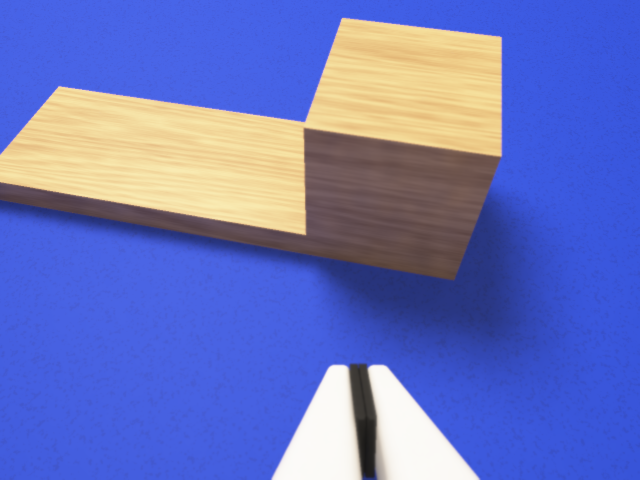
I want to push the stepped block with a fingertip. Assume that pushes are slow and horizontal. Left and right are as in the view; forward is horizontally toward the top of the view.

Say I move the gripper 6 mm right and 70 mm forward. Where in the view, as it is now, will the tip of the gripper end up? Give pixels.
(367, 179)

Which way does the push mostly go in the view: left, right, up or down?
up

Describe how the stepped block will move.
It slides, and turns counterclockwise by about 15° (seen from above).

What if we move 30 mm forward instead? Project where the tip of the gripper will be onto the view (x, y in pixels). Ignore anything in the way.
(352, 283)

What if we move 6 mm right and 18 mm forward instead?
(376, 322)
